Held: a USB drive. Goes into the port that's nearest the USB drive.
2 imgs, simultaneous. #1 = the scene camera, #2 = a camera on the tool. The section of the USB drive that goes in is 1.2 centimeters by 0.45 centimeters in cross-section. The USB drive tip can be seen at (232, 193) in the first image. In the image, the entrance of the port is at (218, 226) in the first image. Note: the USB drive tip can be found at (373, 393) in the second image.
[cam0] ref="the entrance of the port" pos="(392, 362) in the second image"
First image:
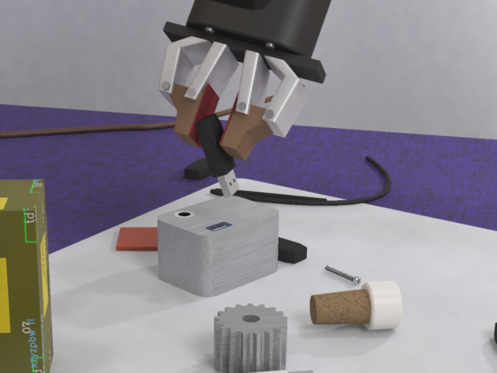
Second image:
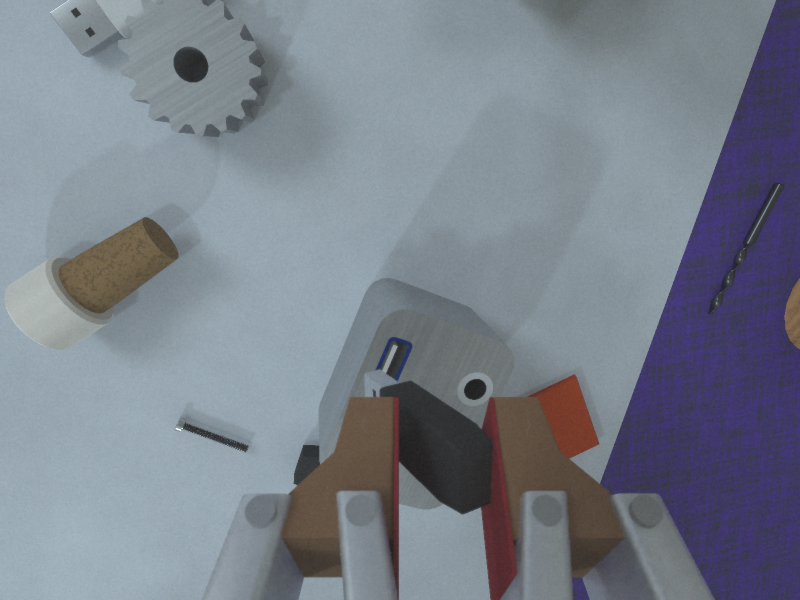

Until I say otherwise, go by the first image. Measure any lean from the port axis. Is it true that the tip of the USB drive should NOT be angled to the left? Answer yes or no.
no
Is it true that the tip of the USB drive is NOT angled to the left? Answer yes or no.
yes
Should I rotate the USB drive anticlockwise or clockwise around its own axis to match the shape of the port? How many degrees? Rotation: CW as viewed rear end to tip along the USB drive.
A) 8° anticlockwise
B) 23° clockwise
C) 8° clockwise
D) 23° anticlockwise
B
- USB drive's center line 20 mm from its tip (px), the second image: (413, 426)
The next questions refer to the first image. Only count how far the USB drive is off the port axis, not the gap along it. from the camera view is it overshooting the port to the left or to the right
to the right
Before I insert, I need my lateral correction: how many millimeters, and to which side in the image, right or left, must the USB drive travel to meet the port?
6.9 mm, left
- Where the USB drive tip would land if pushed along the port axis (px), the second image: (364, 360)
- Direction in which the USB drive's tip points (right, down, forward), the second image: [-0.48, -0.20, 0.86]
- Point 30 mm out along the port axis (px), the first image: (219, 172)
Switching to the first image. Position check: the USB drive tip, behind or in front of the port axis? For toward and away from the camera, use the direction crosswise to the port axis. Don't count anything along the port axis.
In front
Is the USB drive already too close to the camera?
Yes
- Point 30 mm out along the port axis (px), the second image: (411, 414)
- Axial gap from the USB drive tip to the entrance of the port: 20.2 mm
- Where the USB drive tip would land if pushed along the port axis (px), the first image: (231, 229)
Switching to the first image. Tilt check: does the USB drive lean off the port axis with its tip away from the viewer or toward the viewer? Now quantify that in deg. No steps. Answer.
Toward, 4°
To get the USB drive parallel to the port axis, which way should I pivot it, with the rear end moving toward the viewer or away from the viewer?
Toward
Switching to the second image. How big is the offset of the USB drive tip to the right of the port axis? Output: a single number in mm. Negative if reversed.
-7.3
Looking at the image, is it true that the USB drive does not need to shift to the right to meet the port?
No
